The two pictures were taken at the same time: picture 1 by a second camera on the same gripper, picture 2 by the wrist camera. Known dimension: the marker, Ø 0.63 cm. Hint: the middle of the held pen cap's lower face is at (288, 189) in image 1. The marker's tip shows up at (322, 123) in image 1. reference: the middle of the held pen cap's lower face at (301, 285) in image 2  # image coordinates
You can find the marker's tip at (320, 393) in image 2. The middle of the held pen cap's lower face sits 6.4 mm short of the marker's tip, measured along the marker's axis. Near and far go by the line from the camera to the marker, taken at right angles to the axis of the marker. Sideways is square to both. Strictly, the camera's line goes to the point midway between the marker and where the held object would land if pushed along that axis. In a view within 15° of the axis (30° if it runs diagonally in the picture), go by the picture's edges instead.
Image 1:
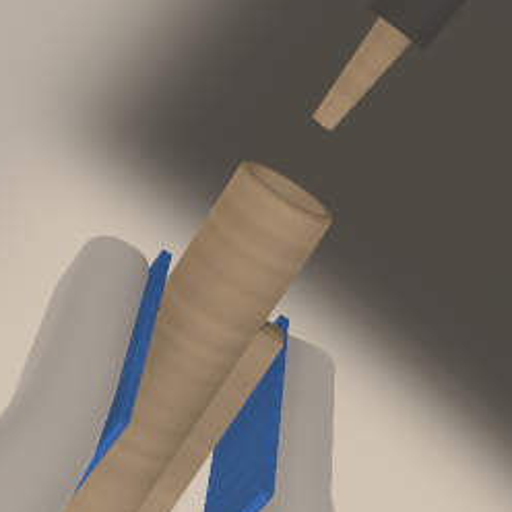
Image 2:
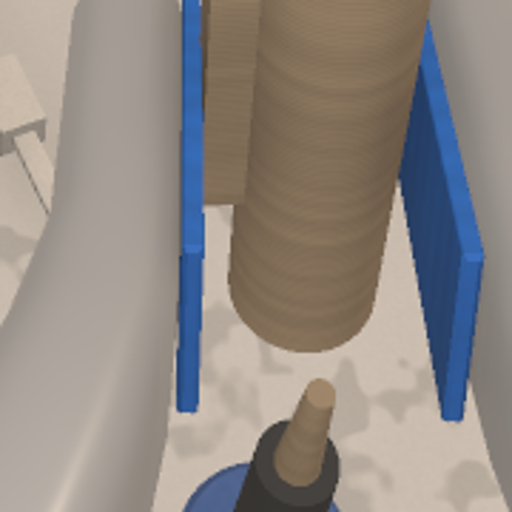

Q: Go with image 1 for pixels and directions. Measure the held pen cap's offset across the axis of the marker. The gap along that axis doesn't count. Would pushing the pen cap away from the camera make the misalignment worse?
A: Yes
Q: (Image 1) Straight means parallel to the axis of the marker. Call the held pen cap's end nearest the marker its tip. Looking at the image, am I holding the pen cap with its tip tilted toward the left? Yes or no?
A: Yes
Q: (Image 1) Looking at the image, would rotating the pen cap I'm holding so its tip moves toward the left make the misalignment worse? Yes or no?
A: Yes
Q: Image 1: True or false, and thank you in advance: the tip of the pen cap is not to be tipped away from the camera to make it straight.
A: False
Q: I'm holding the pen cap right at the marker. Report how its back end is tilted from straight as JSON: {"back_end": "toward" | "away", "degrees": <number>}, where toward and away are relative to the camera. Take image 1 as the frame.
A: {"back_end": "away", "degrees": 2}
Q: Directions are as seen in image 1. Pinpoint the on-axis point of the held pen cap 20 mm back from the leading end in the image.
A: (163, 380)
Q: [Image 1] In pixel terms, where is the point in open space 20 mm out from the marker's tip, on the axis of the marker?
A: (171, 317)
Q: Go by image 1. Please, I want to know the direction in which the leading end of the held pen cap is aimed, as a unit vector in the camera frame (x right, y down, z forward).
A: [0.54, -0.82, -0.19]
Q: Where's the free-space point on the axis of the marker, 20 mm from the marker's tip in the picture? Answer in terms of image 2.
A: (382, 212)
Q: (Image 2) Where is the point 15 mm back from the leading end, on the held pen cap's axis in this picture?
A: (320, 137)
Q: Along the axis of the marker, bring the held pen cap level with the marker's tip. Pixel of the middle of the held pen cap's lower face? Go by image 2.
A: (285, 339)
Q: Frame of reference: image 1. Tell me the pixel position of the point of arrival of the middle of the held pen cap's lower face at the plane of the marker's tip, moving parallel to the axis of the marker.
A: (336, 128)
